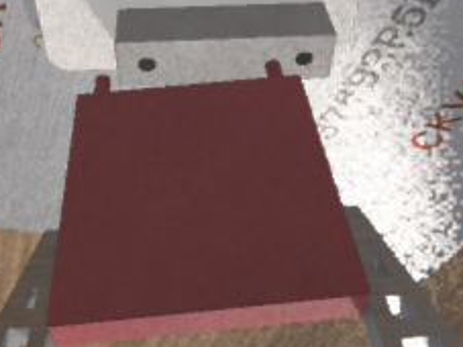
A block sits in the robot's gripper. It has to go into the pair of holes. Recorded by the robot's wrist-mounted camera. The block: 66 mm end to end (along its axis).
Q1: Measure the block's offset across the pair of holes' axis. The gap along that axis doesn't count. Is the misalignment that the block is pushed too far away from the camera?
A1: No
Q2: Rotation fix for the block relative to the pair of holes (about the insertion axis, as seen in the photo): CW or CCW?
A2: CW
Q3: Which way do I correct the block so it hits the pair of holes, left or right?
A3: right
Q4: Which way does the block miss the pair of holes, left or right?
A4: left
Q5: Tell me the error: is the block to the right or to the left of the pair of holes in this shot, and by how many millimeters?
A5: To the left, 11.2 millimeters
